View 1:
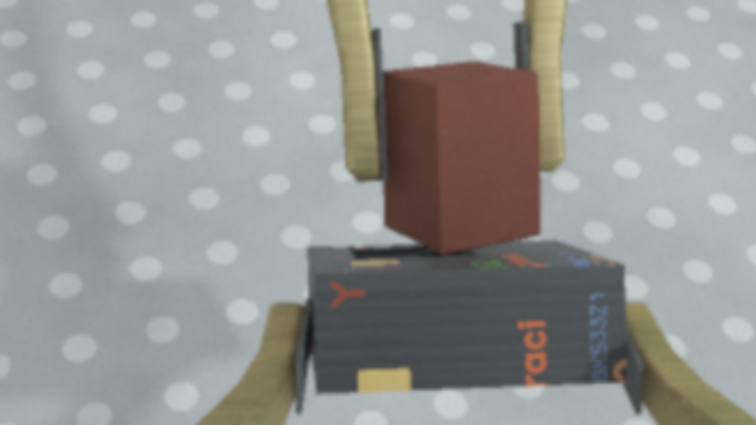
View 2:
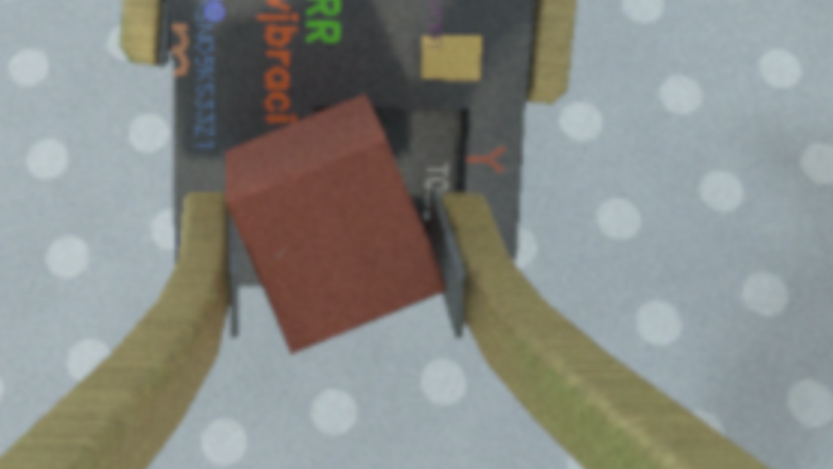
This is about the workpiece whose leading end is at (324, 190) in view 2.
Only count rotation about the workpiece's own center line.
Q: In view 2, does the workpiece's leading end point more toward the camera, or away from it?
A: Away
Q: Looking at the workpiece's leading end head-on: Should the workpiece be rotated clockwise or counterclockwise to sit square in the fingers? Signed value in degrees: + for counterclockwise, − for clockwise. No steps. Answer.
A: +22.9
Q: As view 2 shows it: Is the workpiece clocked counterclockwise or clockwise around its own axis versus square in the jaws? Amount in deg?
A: Counterclockwise, 22.9°
